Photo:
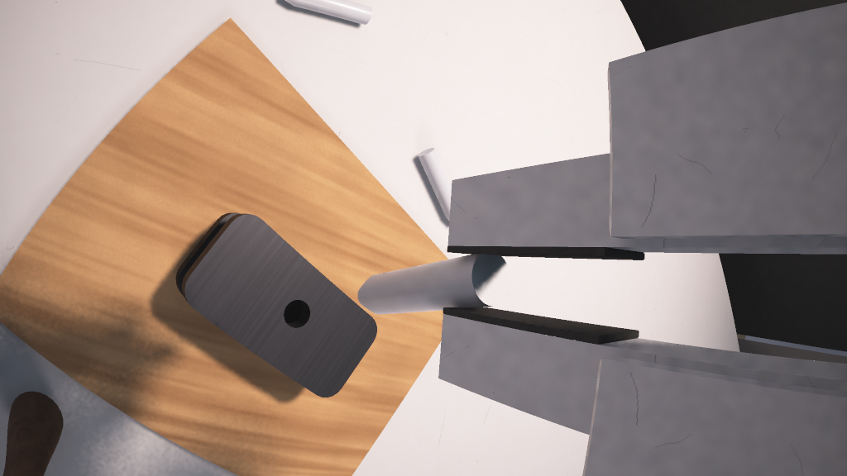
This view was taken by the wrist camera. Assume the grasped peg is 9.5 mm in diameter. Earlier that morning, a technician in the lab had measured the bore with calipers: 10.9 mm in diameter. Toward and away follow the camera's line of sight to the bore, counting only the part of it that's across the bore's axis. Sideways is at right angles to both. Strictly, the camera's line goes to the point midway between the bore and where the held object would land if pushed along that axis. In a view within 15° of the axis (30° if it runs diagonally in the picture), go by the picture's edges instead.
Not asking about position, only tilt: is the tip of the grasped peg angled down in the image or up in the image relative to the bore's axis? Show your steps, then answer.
Tip at [367, 295]
30 mm back along its center line: [445, 285]
If it were straight, that would be at [449, 322]
The difference has a component of 31.8 px up in the image
At about 5.18 px/mm, that's 31.8 / 5.18 = 6.1 mm
Its back end leans asin(6.1 / 30) = 12° that way, so its tip points down in the image
=> down
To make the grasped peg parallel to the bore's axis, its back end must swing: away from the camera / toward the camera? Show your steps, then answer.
Tip at [367, 295]
30 mm back along its center line: [445, 285]
If it were straight, that would be at [449, 322]
The difference has a component of 14.6 px toward the camera
At about 3.86 px/mm, that's 14.6 / 3.86 = 3.8 mm
Its back end leans asin(3.8 / 30) = 7° that way, so its tip points away from the camera
=> away
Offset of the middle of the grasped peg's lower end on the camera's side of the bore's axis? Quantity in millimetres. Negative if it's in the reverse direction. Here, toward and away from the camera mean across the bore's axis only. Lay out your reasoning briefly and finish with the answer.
Tip at [367, 295], bore at [297, 313]
Gap along the axis ≈ 62.8 mm
Pushed straight in, it lands at [279, 264]
Its miss has a component of 36.9 px toward the camera
Scale that way ≈ 2.46 px/mm
Offset = 36.9 / 2.46 = 15.0 mm
=> 15.0
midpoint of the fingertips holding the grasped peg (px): [466, 280]
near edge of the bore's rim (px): [285, 308]
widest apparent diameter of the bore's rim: 28 px
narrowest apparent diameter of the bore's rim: 26 px
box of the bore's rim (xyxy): [283, 299, 310, 327]
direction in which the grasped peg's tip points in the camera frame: [-0.59, 0.17, 0.79]
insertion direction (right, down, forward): [-0.62, -0.07, 0.78]
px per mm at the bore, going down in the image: 2.6
